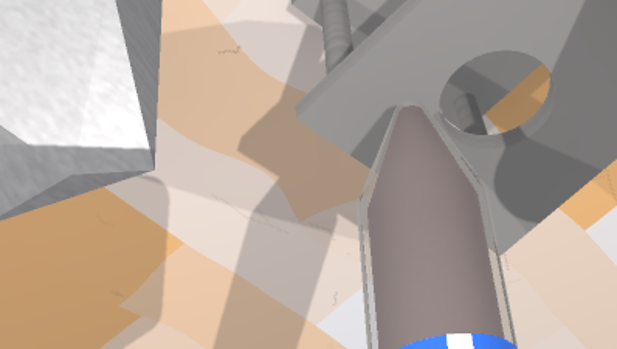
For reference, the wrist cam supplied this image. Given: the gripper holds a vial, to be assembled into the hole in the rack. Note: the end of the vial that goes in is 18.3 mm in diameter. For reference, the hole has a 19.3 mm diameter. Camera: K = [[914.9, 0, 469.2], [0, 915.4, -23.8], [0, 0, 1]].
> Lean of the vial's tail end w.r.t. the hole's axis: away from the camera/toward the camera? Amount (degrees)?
away, 15°
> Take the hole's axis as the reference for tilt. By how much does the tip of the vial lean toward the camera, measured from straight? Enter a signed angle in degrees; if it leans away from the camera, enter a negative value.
15°
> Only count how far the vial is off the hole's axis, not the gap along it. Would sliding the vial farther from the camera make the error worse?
No
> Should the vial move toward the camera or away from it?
away
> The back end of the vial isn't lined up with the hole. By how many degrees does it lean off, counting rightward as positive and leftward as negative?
-5°
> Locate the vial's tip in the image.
(410, 109)
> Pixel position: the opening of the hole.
(498, 101)
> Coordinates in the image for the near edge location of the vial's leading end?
(406, 100)
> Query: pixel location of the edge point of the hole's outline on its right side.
(555, 83)
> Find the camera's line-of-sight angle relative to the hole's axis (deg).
38°
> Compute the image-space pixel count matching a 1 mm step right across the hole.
6.2
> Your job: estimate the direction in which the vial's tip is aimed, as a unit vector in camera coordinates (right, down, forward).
[-0.15, -0.69, 0.71]
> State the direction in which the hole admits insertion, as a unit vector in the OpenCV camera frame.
[-0.19, -0.47, 0.86]
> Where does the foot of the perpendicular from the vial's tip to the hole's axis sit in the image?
(503, 116)
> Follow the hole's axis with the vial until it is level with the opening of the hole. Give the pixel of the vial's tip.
(406, 93)
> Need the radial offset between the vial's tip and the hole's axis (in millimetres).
15.1 mm
